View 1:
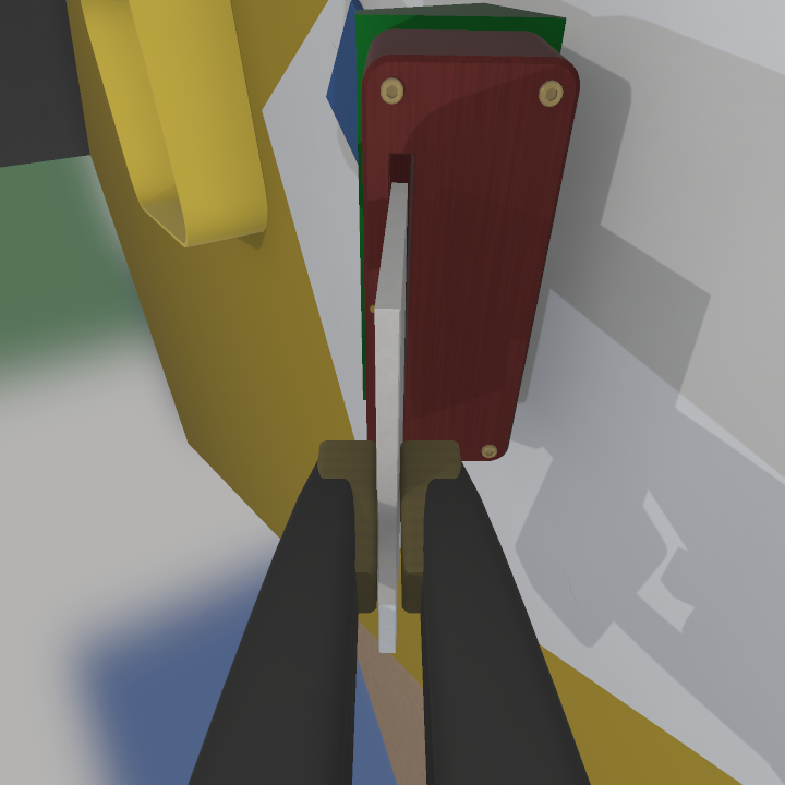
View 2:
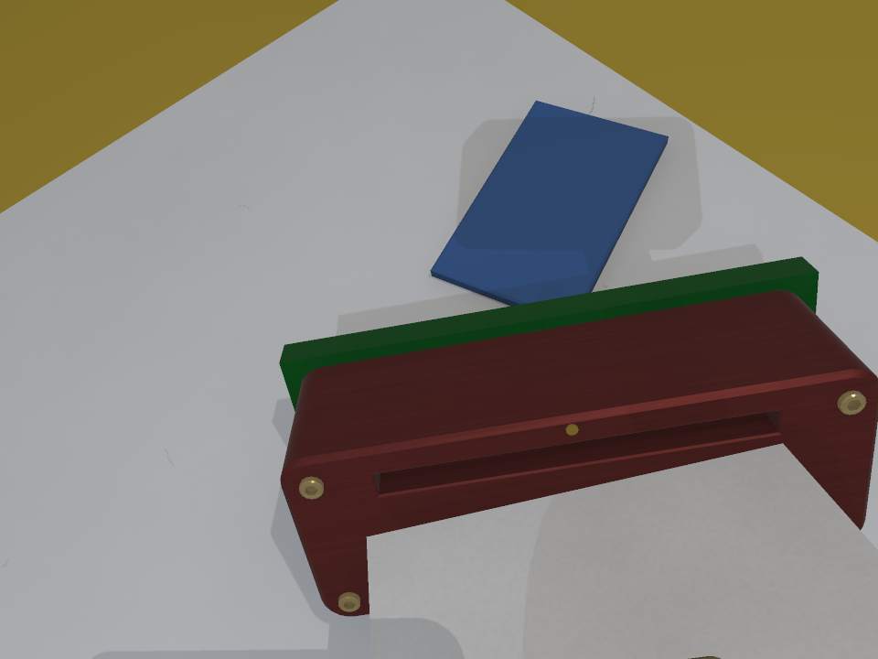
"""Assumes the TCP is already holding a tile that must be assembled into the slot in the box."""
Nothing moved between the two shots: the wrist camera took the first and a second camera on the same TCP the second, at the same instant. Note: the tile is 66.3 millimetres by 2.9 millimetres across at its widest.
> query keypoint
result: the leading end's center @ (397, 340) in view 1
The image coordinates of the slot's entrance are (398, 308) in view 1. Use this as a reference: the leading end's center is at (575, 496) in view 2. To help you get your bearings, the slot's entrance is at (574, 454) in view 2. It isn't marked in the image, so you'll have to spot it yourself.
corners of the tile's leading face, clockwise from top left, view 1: (391, 182), (407, 182), (402, 457), (390, 457)
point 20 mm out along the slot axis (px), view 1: (398, 361)
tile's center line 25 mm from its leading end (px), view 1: (393, 409)
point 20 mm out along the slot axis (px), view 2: (600, 541)
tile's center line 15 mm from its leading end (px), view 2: (604, 565)
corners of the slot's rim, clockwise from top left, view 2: (373, 475), (780, 411), (779, 433), (379, 496)
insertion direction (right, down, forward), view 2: [-0.02, -0.48, 0.87]
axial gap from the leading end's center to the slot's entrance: 10.0 mm
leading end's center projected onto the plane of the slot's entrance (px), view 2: (564, 456)
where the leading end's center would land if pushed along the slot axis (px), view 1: (397, 315)
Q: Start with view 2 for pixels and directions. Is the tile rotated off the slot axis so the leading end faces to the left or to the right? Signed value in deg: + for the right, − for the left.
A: -5
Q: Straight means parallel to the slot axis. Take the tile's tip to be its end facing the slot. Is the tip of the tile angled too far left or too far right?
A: Too far left
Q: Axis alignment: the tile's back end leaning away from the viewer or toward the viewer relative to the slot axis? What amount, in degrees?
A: 1° toward
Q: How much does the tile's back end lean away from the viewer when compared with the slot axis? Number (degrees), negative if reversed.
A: -1
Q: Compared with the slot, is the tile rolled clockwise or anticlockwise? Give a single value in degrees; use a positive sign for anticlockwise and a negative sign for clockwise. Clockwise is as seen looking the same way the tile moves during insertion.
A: 1
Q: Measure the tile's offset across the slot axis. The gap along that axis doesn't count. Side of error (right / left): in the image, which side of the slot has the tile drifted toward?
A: Left
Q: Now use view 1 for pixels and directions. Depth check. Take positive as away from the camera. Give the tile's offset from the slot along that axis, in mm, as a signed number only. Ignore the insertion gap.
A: +1.7
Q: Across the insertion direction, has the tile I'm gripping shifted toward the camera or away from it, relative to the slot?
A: It has shifted away from the camera.
